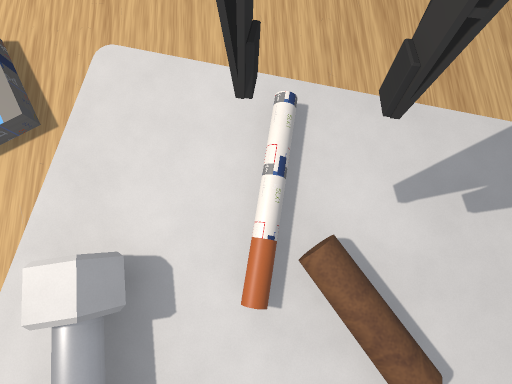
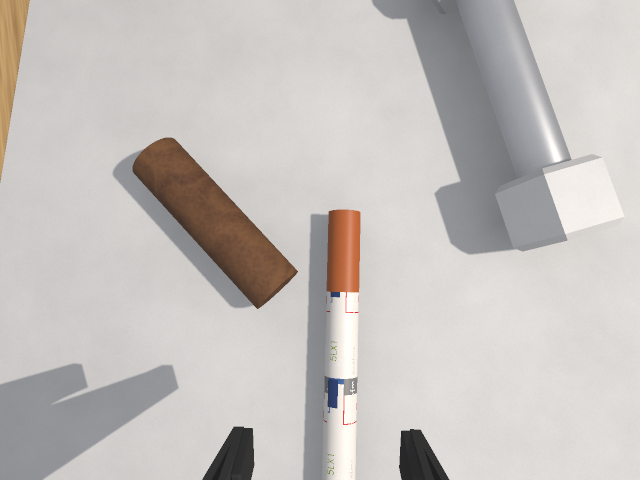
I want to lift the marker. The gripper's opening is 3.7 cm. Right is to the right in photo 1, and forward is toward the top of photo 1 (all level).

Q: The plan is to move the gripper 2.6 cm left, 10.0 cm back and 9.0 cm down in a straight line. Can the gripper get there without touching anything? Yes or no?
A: Yes
